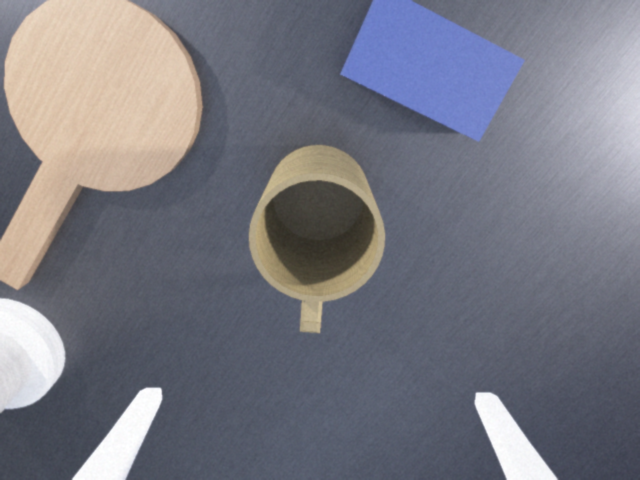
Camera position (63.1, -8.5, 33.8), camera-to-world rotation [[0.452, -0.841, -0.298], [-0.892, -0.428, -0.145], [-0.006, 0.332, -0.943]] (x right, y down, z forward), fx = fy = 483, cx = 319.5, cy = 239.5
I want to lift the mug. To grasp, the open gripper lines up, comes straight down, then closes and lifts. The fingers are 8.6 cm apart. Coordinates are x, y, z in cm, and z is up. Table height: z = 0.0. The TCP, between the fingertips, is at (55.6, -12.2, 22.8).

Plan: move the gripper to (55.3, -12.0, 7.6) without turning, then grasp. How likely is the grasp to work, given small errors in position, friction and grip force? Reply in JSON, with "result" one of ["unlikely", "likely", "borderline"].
{"result": "likely"}

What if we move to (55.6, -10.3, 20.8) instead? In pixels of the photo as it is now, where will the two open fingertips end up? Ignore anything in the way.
(124, 329) and (405, 333)

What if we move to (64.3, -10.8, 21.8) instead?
(250, 68) and (616, 73)

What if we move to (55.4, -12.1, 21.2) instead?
(172, 365) and (455, 369)
